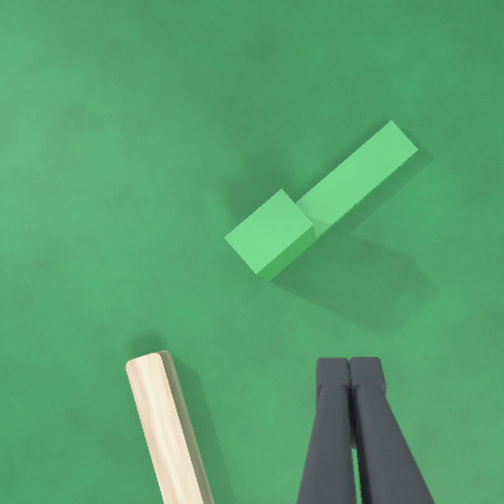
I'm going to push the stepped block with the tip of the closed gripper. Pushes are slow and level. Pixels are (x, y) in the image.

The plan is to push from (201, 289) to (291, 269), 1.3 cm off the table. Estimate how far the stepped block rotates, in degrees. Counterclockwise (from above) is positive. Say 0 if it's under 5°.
18
